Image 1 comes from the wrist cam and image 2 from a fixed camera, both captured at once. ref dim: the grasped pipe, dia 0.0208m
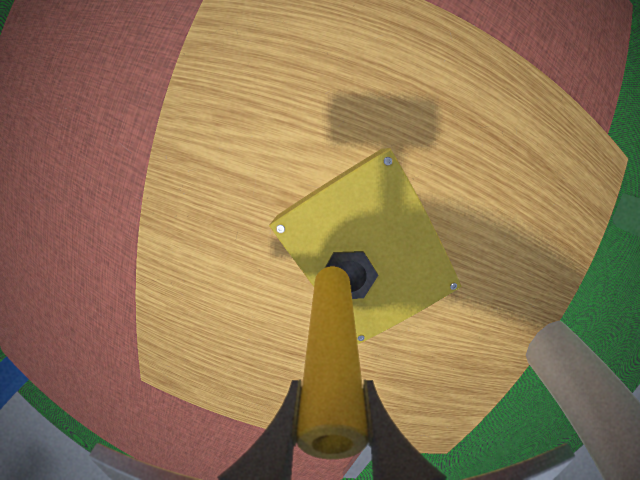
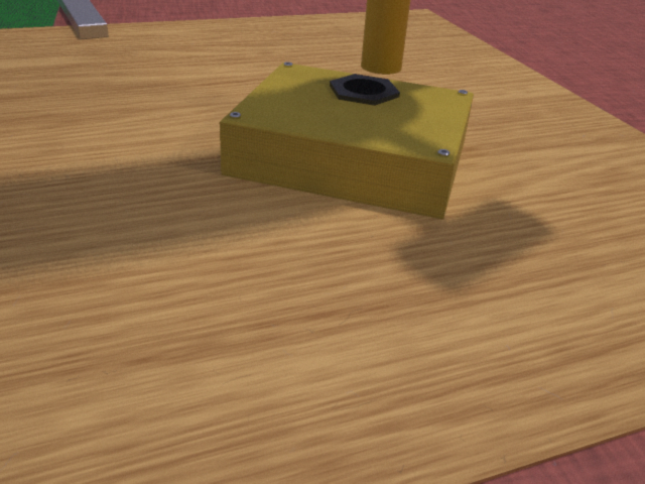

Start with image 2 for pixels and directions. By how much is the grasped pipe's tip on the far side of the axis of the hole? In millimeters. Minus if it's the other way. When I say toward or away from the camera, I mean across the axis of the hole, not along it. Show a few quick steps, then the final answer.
Image 2: leading end at (381, 67), hole at (364, 86)
Image 1: leading end at (332, 282), hole at (349, 276)
Let g be the gap along the axis, d the offset away from image 2's camera, and s the offset to the right in image 2
s ≈ 7.4 mm
In image 2 it looks 10.2 mm out along the axis: 0.94 g + 0.35 d = 10.2
In image 1 it looks -10.4 mm across the axis (right is positive): -0.82 d - 0.58 s = -10.4
Solving: g = 8.1 mm, d = 7.4 mm
Answer: 7.4
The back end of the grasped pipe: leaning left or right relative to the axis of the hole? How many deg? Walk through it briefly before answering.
Leading end at (381, 67)
30 mm back along its center line: (387, 6)
If it were straight, that would be at (387, 6)
The difference has a component of 0.0 px right
At about 2.08 px/mm, that's 0.0 / 2.08 = 0.0 mm
Its back end leans asin(0.0 / 30) = 0° that way
Answer: 0 deg
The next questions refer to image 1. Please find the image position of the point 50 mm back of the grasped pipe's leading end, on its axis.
(332, 333)
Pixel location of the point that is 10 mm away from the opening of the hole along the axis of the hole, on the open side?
(350, 284)
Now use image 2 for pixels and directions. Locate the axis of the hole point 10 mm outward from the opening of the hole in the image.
(366, 67)
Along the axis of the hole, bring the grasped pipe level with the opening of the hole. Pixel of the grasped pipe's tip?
(379, 82)
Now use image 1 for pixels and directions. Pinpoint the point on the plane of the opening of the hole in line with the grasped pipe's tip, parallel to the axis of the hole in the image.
(332, 276)
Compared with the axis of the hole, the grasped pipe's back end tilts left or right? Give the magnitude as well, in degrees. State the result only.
0 deg
